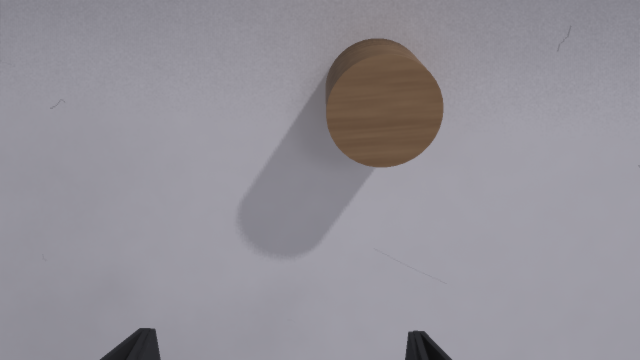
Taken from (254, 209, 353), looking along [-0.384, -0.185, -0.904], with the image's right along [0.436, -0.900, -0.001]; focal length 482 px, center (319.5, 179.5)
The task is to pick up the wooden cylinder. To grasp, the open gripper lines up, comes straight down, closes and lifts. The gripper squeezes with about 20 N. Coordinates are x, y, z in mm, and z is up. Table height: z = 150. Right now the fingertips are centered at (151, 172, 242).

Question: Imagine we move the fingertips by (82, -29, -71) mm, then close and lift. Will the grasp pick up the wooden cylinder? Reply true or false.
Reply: false

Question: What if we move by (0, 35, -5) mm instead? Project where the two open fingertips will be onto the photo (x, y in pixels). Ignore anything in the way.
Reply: (50, 296) and (300, 299)

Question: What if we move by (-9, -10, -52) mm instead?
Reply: (215, 277) and (396, 279)

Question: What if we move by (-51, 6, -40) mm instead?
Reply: (135, 355) and (315, 357)
